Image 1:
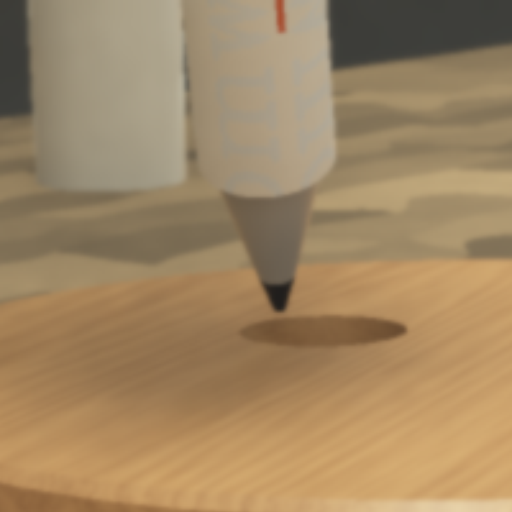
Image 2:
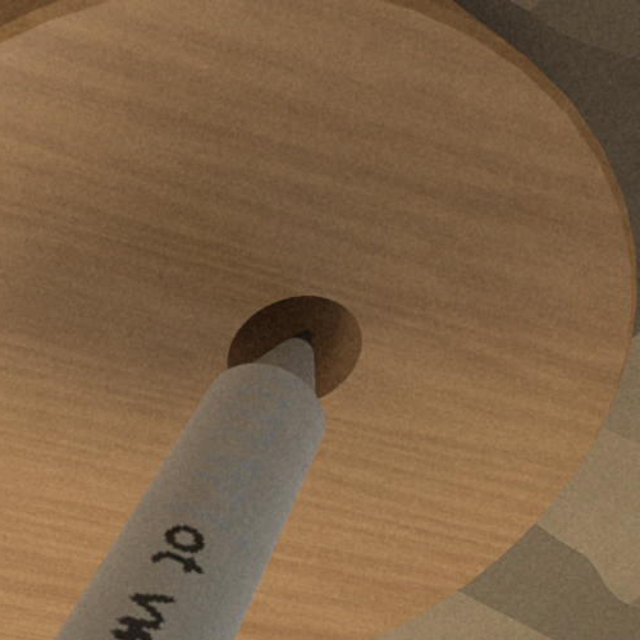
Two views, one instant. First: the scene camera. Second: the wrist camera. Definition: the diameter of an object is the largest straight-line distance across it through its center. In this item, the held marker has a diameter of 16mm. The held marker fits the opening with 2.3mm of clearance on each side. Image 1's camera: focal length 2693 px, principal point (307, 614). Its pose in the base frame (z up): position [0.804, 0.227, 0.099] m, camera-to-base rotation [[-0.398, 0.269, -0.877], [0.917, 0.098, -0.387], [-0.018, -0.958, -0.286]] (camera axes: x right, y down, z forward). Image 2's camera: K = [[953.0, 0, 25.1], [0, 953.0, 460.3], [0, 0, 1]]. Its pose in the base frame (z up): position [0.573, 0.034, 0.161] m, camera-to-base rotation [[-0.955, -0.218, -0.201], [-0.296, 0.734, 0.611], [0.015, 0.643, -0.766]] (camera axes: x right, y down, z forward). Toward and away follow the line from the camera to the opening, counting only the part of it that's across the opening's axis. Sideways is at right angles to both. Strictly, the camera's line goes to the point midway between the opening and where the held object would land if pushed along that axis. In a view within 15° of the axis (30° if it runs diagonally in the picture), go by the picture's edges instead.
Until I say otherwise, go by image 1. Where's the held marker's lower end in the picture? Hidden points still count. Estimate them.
(279, 308)

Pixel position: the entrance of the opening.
(323, 330)

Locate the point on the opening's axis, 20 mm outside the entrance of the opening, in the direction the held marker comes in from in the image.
(320, 165)

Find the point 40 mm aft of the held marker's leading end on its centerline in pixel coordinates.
(255, 23)

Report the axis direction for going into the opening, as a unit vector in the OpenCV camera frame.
[0.02, 0.96, 0.29]

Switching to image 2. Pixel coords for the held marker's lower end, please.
(306, 334)

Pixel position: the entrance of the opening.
(294, 354)

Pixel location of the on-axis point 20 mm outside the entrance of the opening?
(327, 434)

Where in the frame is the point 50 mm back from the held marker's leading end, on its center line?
(193, 549)

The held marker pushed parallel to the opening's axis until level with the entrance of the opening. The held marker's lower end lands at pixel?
(302, 324)

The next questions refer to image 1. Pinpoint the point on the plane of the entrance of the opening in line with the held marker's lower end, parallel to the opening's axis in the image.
(280, 330)

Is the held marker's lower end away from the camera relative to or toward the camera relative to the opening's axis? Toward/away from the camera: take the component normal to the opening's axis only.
away

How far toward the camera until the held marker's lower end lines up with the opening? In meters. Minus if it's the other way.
0.0009

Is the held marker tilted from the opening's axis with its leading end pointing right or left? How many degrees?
right, 3 degrees

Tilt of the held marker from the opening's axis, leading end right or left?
right

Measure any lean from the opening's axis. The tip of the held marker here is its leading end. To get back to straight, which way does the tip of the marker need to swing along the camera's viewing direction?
Toward the camera

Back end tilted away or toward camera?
toward
